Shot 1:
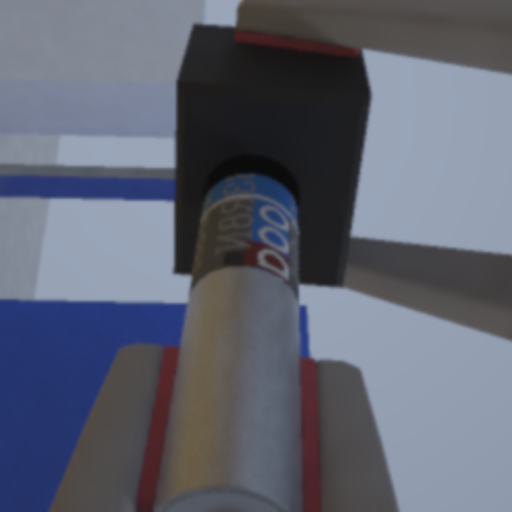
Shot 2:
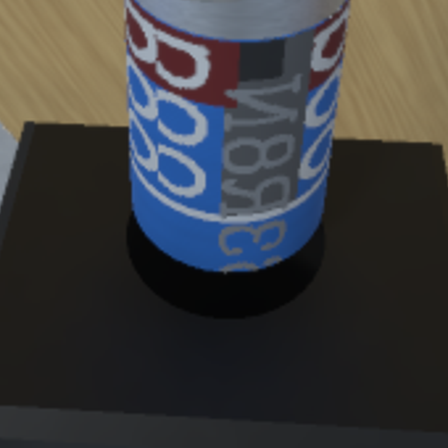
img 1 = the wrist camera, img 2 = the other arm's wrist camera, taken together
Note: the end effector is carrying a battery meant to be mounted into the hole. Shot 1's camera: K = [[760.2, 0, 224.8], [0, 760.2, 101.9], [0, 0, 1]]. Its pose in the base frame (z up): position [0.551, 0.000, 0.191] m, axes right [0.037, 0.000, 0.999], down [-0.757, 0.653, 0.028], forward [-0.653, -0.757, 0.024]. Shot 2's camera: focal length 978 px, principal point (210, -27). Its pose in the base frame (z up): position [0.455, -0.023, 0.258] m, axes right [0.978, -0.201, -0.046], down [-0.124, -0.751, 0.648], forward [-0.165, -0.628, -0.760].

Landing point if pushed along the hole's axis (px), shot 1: (251, 196)
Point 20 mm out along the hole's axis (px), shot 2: (232, 82)
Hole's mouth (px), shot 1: (251, 196)

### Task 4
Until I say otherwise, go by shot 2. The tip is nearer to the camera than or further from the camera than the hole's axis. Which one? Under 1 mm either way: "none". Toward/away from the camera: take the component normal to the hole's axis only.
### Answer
none
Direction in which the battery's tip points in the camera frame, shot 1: [0.07, -0.47, 0.88]
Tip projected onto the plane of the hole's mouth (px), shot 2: (225, 232)
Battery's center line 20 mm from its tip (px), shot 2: (235, 33)
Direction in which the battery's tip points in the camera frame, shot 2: [-0.02, 0.81, 0.59]
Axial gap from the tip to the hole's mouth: 5.5 mm
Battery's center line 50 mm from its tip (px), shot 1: (234, 430)
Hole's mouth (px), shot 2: (225, 232)

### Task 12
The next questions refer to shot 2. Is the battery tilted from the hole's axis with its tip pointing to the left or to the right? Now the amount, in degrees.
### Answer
0°
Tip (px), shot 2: (227, 195)
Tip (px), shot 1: (250, 212)
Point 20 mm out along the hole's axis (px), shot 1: (246, 261)
